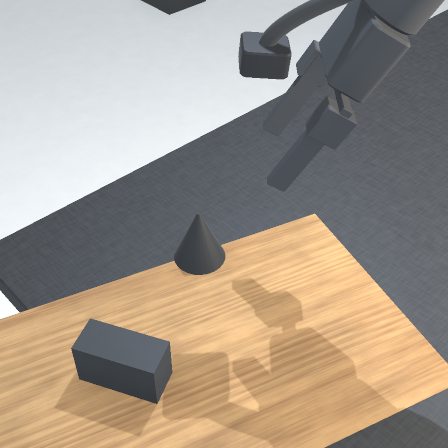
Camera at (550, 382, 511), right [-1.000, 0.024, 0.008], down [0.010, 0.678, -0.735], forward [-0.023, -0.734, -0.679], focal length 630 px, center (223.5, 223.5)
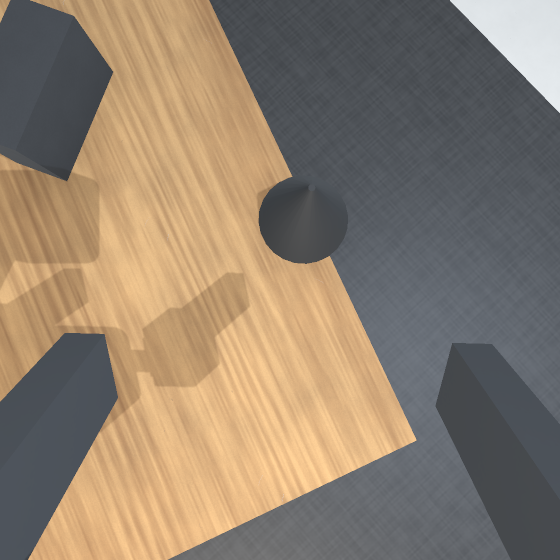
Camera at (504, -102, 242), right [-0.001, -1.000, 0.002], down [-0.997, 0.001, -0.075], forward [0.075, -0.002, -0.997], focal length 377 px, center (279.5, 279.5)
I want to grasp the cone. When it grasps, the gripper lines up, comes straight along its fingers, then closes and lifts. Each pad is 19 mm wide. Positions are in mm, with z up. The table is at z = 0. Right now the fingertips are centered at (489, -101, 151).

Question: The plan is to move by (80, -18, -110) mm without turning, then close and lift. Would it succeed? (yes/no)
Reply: yes

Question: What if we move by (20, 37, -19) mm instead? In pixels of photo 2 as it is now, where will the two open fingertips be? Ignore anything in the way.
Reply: (16, 286) and (284, 293)

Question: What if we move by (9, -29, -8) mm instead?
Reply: (238, 325) and (538, 333)
